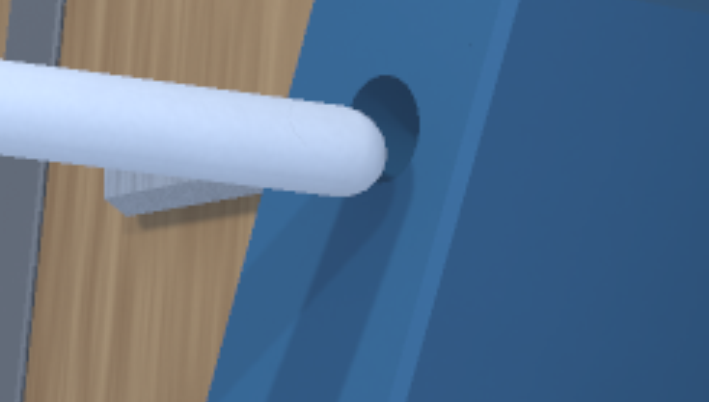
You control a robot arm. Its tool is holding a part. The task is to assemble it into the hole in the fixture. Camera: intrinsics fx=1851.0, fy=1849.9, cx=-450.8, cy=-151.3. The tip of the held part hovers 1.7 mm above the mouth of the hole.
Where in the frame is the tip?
(375, 155)
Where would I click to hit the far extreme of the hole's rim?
(346, 123)
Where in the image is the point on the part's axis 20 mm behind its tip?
(181, 130)
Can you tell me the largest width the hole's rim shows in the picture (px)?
108
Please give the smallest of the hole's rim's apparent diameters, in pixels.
73
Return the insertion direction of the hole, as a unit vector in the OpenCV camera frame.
[0.96, 0.18, 0.22]
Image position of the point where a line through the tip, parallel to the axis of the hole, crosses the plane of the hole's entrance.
(391, 158)
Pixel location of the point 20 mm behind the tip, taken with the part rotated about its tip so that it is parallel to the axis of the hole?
(186, 125)
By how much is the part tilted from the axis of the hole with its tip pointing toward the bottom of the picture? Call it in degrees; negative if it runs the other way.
-2
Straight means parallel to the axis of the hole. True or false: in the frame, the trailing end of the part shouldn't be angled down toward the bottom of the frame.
True
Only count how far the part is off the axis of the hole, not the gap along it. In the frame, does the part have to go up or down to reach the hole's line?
It has to go up in the frame.
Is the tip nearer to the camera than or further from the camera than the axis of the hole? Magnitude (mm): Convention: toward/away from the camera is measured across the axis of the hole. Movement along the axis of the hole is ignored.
2 mm nearer
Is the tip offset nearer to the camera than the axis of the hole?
Yes
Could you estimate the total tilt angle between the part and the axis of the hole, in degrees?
2
